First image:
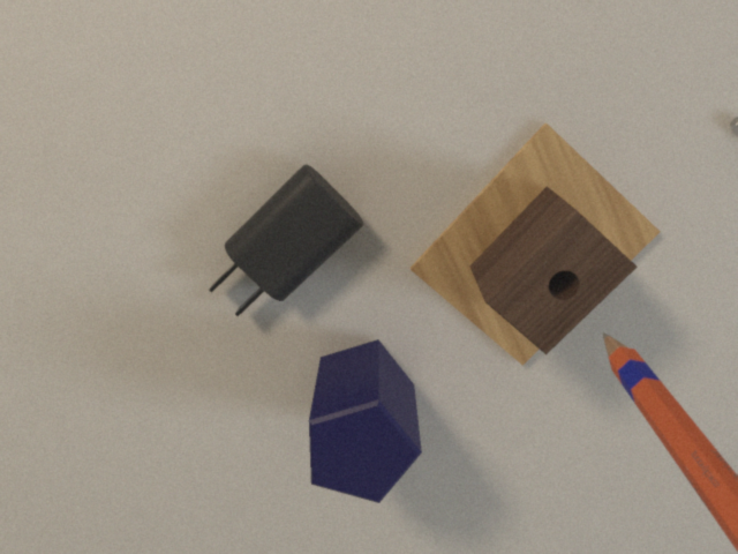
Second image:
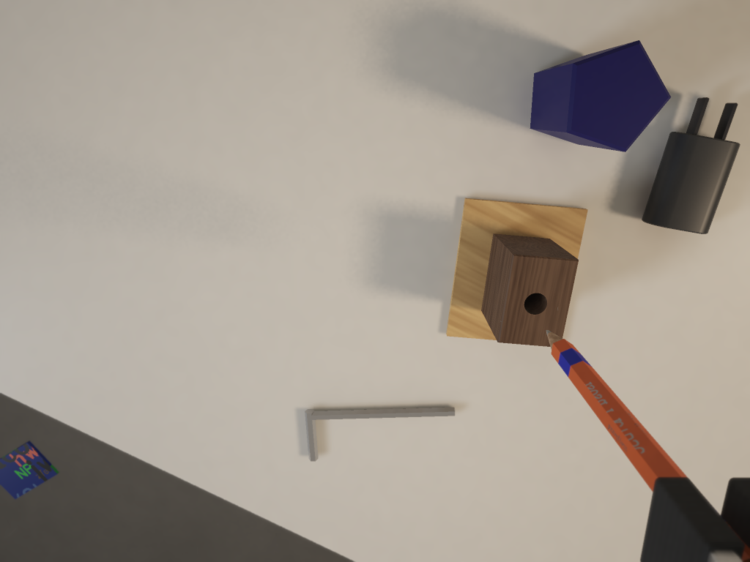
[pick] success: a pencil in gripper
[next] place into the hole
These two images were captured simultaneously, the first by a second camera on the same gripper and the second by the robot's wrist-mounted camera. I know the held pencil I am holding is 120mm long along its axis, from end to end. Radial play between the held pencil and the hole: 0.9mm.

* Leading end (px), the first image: (603, 334)
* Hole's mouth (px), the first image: (564, 285)
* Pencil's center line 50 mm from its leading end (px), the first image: (677, 431)
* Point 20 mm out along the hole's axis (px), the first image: (581, 307)
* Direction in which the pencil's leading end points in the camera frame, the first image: [0.02, -0.32, 0.95]
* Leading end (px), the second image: (547, 330)
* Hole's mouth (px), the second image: (535, 303)
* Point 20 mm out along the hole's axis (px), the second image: (550, 321)
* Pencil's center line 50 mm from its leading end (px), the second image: (602, 400)
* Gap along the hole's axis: 0.0310 m
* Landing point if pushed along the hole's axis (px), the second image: (524, 301)
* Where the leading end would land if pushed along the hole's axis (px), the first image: (573, 295)

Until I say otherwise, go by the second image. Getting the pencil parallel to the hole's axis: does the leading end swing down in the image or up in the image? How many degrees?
Up, 0.9°

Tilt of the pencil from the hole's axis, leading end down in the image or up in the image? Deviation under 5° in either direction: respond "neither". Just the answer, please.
neither

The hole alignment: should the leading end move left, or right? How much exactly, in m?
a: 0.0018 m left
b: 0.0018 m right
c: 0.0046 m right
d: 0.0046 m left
c

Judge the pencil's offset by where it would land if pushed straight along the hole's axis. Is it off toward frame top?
Yes

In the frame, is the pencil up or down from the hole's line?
It's up from the line in the frame.

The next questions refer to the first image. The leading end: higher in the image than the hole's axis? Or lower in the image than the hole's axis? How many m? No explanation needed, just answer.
Lower, 0.0035 m

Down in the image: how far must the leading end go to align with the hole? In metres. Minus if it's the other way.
-0.0035

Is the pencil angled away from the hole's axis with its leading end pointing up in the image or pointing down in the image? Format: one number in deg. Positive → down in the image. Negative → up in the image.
-0.8
